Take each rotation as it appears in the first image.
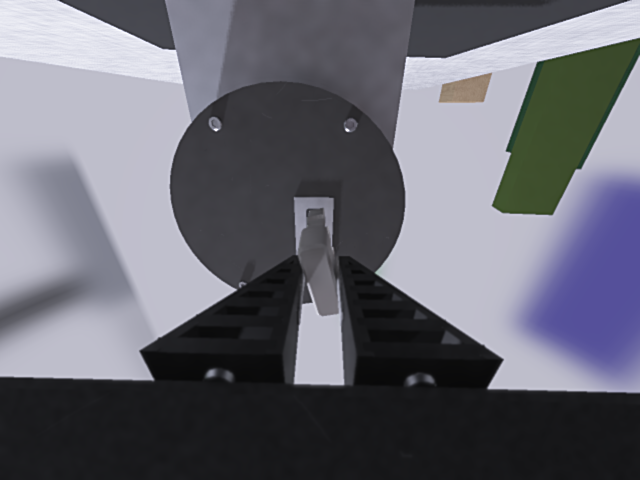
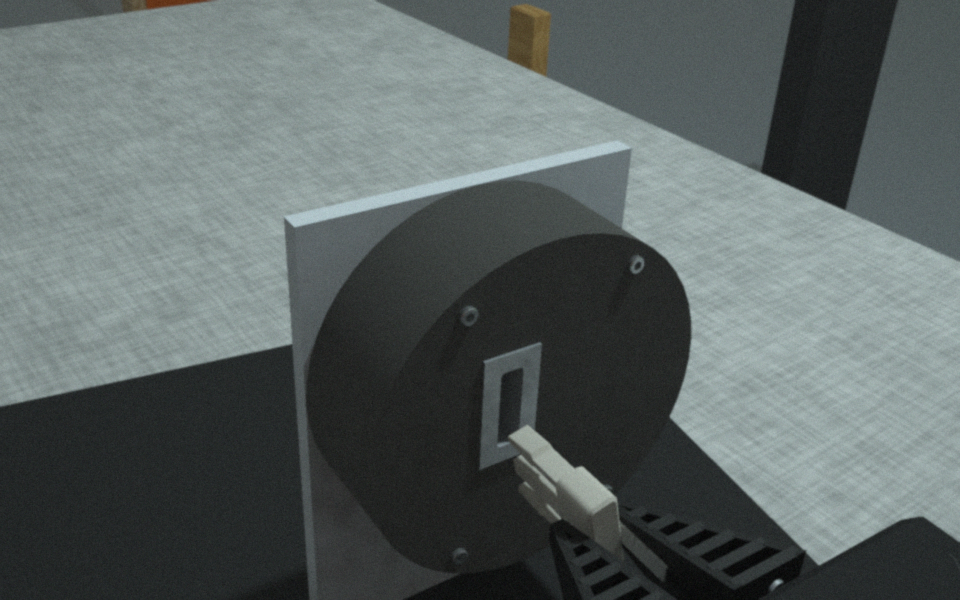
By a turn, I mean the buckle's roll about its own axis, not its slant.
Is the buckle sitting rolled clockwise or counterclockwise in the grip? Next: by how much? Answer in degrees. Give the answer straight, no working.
14 degrees counterclockwise
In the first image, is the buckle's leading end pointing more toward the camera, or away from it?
away
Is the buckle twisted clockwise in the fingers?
no
